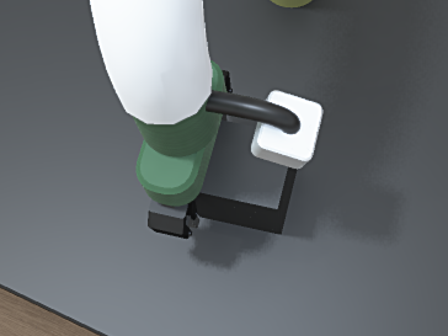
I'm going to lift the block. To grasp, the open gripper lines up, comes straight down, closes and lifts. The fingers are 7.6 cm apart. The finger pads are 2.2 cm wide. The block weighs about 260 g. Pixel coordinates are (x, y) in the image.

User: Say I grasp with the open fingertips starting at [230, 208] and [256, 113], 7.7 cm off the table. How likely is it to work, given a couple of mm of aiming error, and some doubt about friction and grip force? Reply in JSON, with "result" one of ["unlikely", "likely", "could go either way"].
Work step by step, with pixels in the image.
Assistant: Way in: clear.
Between the pads: nothing. They close 0.4 cm short of it.
Answer: {"result": "unlikely"}
